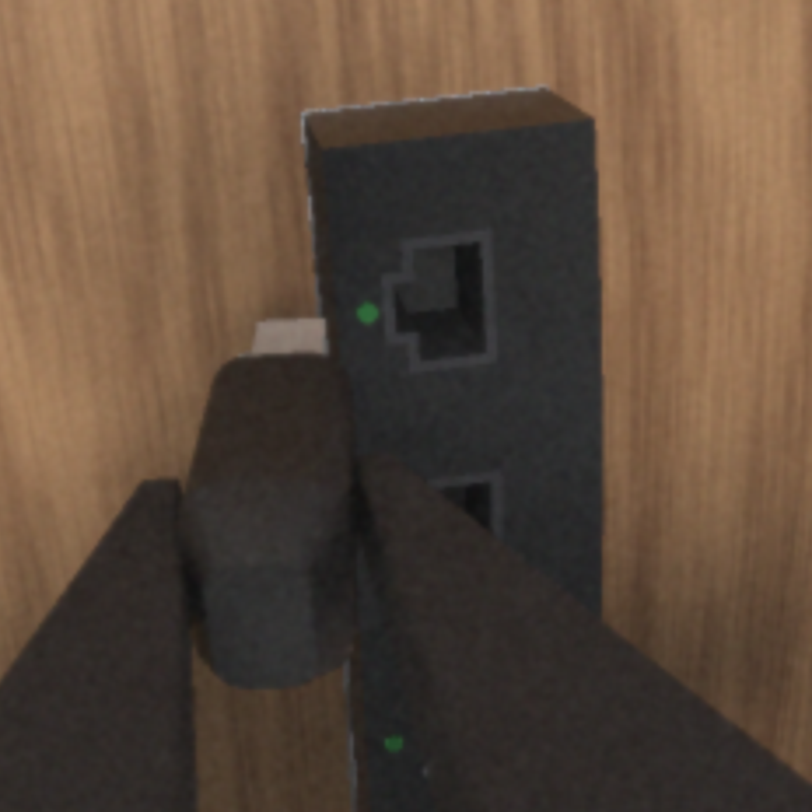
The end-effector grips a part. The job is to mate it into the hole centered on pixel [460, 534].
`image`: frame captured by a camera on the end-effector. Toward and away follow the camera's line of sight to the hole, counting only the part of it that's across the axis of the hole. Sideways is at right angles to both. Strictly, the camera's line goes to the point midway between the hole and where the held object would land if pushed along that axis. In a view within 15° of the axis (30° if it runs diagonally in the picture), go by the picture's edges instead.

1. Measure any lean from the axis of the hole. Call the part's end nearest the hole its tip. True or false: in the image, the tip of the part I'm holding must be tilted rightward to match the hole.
False
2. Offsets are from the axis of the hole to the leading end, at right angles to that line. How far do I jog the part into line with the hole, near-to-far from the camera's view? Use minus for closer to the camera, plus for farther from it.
+24.9 mm
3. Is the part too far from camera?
No
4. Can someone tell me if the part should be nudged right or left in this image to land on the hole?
It should be nudged right.
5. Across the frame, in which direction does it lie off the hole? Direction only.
left
